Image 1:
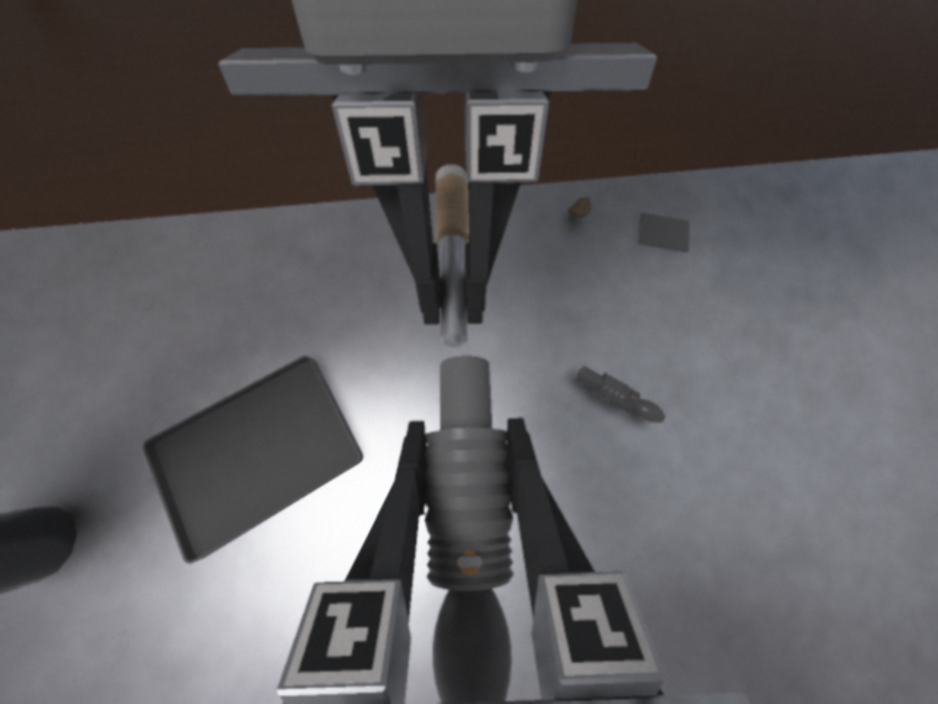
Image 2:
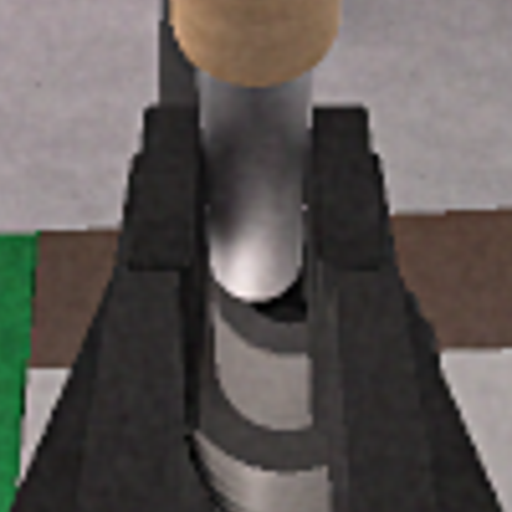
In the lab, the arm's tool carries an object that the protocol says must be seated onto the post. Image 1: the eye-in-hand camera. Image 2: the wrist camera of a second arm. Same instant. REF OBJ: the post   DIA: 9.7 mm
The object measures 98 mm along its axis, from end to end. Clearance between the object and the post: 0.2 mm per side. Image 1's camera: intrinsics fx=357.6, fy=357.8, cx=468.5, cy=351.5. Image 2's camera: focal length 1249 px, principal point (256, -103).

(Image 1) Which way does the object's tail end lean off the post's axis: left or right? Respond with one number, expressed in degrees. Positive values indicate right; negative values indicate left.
0.0
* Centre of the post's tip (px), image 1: (453, 344)
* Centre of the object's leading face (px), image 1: (464, 363)
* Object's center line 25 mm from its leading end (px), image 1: (466, 437)
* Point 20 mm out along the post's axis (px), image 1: (454, 400)
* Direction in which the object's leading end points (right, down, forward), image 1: [-0.03, -0.94, 0.35]
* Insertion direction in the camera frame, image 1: [-0.03, -0.94, 0.35]
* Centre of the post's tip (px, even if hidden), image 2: (256, 262)
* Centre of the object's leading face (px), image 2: (288, 279)
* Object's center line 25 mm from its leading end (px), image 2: (284, 361)
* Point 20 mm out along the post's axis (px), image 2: (256, 334)
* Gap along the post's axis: 7 mm
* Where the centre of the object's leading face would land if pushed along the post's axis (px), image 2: (290, 252)
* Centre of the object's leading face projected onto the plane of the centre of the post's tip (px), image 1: (464, 345)
